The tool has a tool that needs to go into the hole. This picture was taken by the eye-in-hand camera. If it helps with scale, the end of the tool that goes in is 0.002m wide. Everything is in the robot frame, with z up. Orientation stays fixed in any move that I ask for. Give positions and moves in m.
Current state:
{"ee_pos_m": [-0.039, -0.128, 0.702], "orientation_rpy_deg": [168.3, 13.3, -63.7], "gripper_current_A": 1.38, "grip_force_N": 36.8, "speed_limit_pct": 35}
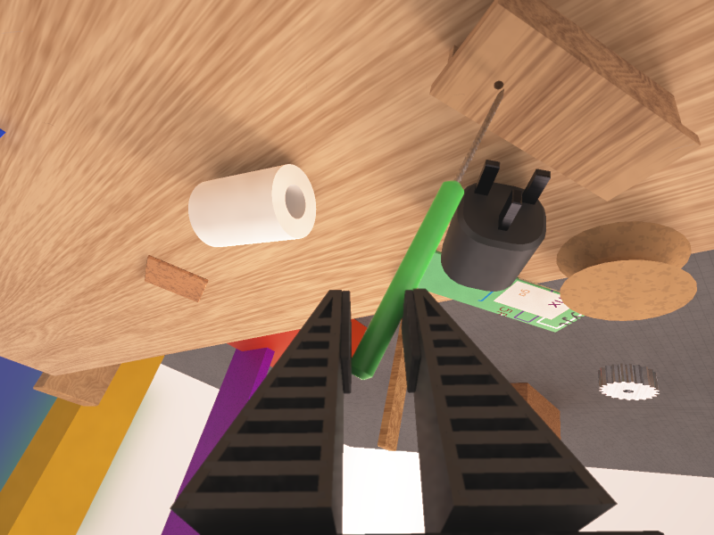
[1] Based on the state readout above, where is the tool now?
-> [-0.039, -0.128, 0.702]
